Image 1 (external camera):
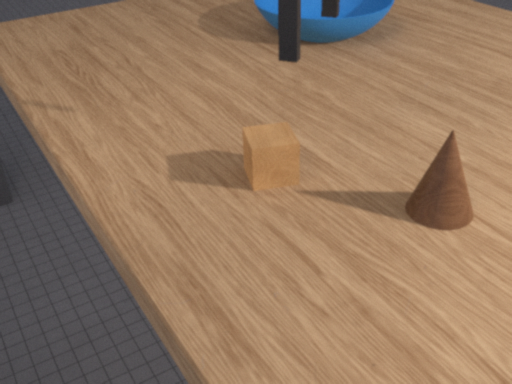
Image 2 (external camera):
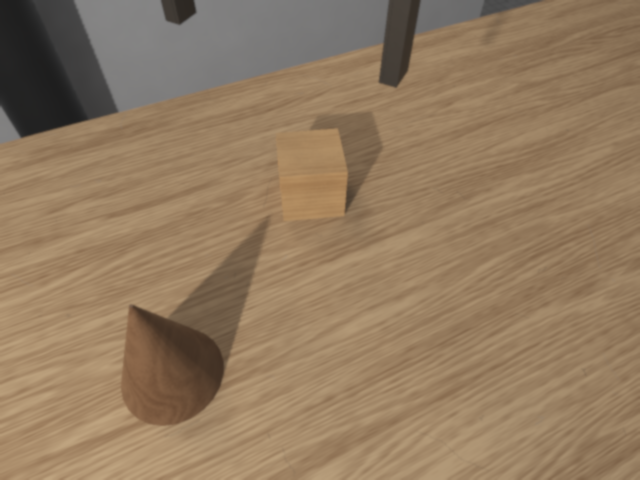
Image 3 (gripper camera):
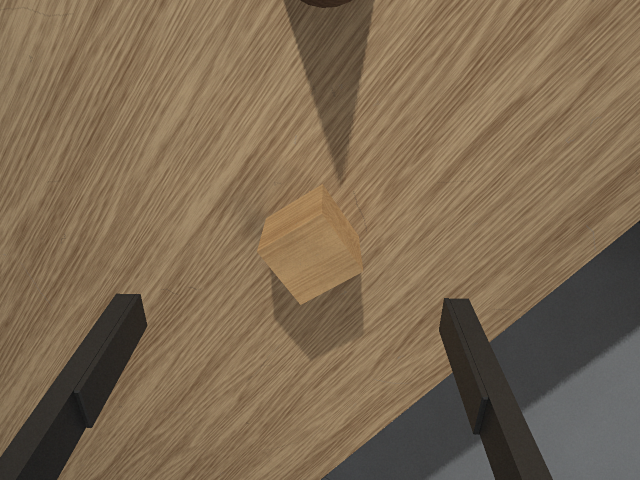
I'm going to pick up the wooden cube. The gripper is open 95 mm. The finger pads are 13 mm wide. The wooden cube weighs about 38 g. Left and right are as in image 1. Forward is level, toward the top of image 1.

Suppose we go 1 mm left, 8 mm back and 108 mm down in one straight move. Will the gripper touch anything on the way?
No
